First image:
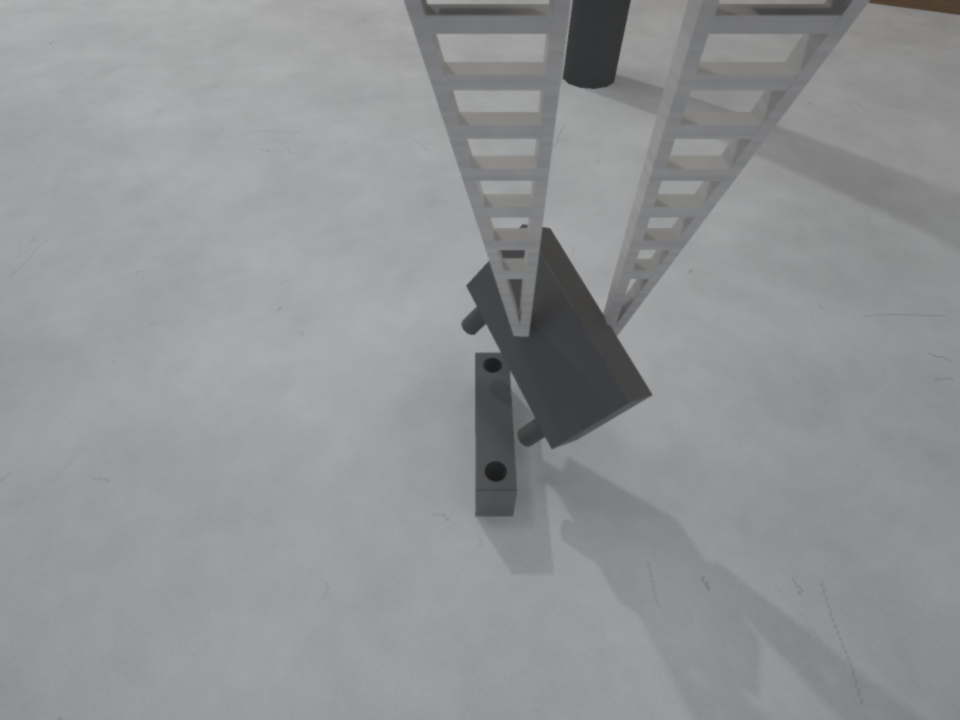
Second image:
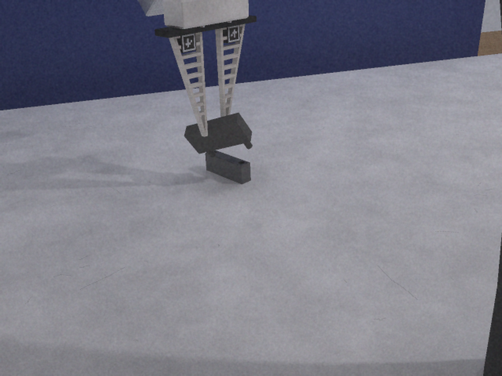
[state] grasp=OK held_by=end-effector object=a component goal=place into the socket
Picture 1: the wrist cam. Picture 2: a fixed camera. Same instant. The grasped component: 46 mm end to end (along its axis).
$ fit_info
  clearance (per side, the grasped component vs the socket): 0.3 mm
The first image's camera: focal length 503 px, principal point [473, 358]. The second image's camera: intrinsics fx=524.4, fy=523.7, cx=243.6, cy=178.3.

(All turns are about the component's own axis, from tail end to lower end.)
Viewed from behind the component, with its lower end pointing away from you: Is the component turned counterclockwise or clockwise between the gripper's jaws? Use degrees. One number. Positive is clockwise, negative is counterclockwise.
-31

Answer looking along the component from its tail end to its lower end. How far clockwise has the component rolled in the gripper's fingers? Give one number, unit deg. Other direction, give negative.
-31
